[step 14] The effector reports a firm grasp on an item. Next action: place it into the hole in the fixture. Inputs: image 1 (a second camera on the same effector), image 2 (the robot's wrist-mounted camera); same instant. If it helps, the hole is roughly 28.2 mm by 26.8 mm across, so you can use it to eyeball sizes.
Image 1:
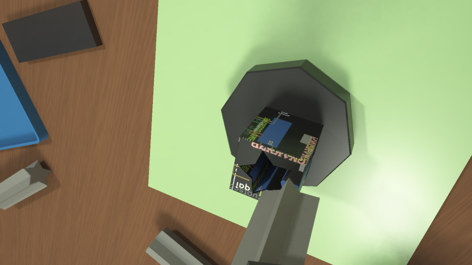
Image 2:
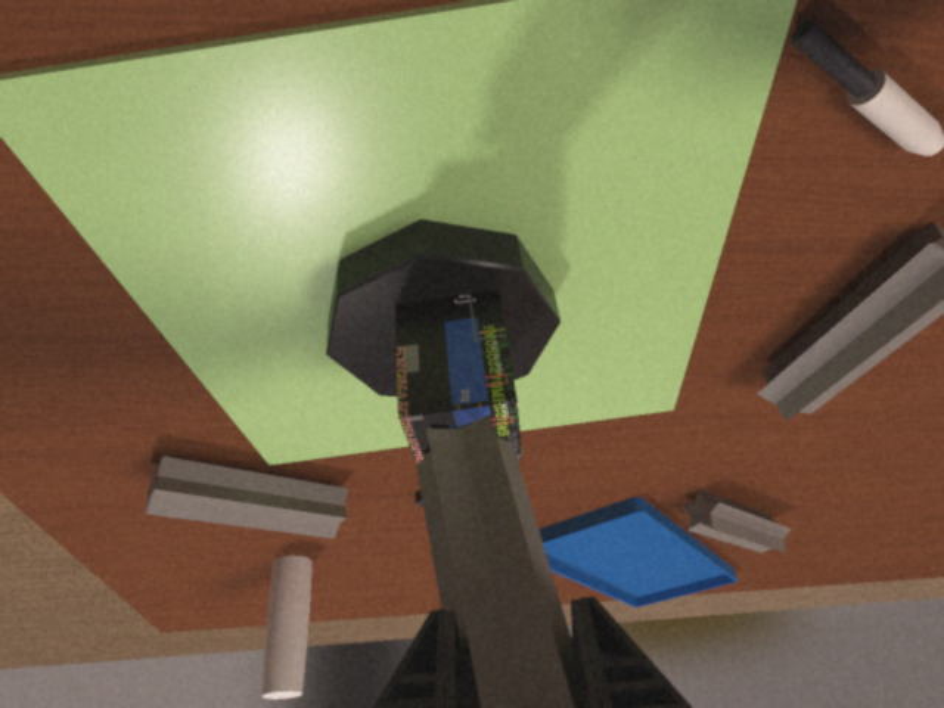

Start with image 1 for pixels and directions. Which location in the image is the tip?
[291, 200]

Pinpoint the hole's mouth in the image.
[265, 176]

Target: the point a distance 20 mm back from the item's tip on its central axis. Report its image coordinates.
[281, 232]

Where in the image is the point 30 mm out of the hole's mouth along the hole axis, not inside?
[243, 211]

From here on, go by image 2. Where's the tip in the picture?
[462, 443]

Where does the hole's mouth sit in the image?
[464, 439]

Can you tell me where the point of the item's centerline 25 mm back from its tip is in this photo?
[482, 528]

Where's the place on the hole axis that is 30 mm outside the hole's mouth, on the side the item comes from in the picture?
[474, 537]

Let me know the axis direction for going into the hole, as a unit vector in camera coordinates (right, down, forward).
[-0.09, -0.80, 0.60]

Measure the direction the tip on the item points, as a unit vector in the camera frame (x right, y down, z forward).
[-0.21, -0.73, 0.65]

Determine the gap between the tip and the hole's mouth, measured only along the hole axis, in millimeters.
10

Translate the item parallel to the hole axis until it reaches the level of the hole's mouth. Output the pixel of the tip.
[459, 411]

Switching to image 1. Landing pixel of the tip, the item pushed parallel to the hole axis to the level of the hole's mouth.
[296, 188]

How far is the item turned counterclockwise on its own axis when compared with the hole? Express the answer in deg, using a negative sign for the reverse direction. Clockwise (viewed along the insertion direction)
-1

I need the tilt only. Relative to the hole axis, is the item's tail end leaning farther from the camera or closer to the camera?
farther

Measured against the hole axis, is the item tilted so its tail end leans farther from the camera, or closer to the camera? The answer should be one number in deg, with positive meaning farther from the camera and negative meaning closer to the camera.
6

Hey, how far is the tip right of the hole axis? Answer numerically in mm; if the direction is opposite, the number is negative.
16

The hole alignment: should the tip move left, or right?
left

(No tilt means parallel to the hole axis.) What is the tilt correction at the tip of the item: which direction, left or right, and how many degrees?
Right, 5°
